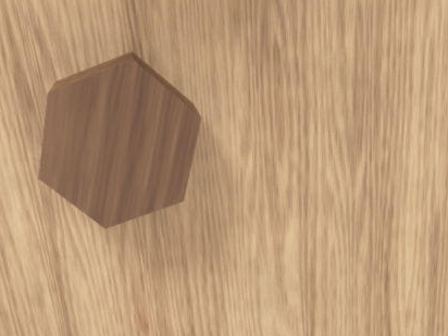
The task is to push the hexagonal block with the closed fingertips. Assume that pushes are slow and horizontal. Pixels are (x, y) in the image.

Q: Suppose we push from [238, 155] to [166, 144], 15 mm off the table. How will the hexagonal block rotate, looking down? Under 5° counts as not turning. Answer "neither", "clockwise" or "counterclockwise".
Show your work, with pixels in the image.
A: In the image, it goes mostly left.
The center of mass is at [118, 139].
The push's line passes through the center of mass.
Pushing left, through the center of mass, slides it with almost no turn.
Answer: neither
